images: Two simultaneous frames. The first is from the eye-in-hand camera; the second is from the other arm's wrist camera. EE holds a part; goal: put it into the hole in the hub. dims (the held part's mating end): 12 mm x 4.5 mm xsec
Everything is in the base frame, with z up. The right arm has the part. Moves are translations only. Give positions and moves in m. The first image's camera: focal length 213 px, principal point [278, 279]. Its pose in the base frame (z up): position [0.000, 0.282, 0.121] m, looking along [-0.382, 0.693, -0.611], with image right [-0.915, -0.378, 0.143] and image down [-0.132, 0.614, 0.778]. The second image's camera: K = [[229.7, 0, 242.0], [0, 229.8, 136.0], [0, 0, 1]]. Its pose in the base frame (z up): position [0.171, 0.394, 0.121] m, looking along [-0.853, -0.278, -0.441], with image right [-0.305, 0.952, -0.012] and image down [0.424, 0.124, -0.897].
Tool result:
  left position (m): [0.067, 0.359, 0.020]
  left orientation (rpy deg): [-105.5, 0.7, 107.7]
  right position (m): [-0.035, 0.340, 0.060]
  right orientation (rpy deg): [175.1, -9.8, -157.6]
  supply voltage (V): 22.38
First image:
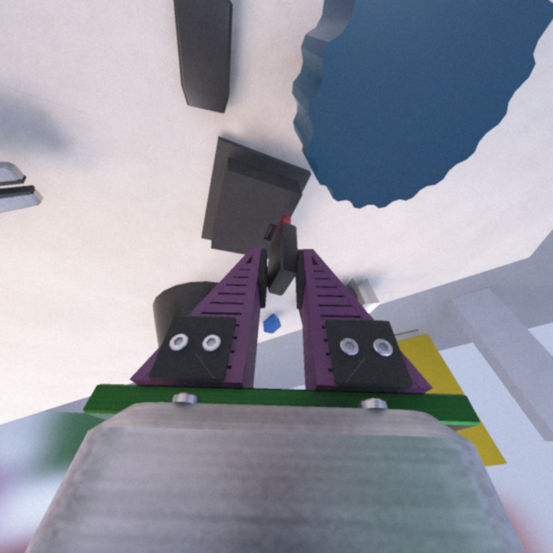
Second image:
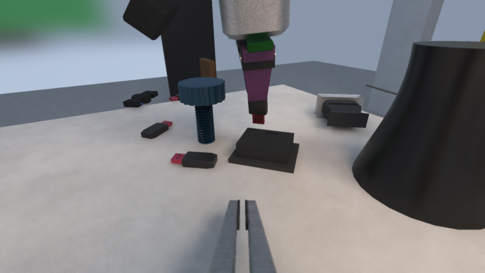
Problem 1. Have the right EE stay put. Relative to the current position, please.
[0.000, 0.000, 0.000]
